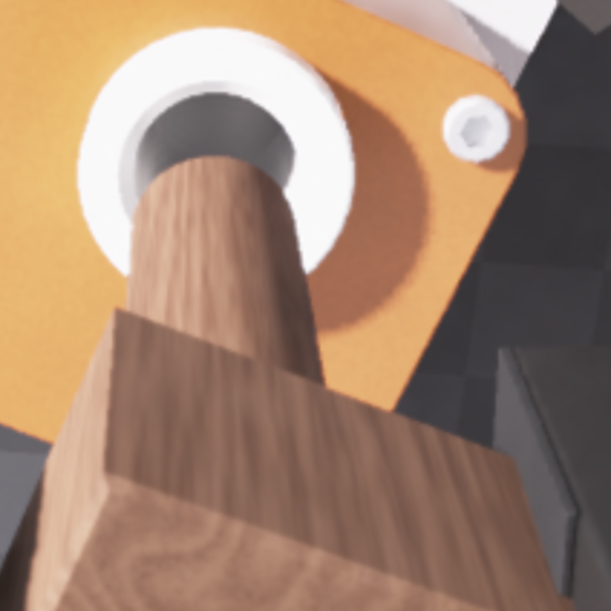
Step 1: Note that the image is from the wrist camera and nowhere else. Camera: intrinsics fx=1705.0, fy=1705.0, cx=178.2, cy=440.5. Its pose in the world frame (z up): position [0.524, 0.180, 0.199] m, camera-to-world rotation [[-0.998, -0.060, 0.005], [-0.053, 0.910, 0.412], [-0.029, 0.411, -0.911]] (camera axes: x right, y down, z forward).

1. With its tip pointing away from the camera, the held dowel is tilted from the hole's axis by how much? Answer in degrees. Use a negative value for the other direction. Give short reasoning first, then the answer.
If it were straight, the held dowel would be seen about 17° from end-on
It's seen about 21° from end-on
Its tail end leans 21 - 17 = 4° away from the camera, so its tip points towards the camera
=> -4
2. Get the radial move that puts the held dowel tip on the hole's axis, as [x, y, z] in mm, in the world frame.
[0.0, 0.1, 0.0]
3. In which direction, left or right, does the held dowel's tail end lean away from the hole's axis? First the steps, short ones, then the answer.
Tip at (213, 237)
50 mm back along its center line: (234, 570)
If it were straight, that would be at (204, 518)
The difference has a component of 32.4 px right
At about 18.53 px/mm, that's 32.4 / 18.53 = 1.7 mm
Its tail end leans asin(1.7 / 50) = 2° that way, so its tip points left
=> right
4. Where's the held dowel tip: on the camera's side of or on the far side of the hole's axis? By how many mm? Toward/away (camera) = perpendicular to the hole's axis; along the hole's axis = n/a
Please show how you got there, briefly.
Tip at (213, 237), hole at (216, 179)
Gap along the axis ≈ 17.5 mm
Pushed straight in, it lands at (215, 178)
Its miss has a component of 1.1 px towards the camera
Scale that way ≈ 10.87 px/mm
Offset = 1.1 / 10.87 = 0.1 mm
=> 0.1 mm to the camera's side
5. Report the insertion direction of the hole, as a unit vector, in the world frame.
[0.00, 0.00, -1.00]
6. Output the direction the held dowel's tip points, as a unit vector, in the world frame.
[0.04, -0.06, -1.00]
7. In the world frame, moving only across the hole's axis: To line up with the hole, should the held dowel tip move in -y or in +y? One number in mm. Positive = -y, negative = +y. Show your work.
Move right ≈ 0.0 mm, along [-1.00, -0.03, 0.00]
Move away from the camera ≈ 0.1 mm, along [-0.03, 1.00, 0.00]
y: 0.0 × -0.03 + 0.1 × 1.0 = 0.1 mm
=> -0.1
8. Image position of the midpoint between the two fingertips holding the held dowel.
(238, 502)
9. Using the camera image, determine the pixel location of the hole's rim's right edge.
(300, 181)
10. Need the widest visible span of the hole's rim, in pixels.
168
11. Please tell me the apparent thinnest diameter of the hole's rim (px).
163
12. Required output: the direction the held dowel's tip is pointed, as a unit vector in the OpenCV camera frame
[0.00, -0.47, 0.88]
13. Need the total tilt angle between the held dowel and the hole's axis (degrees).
4
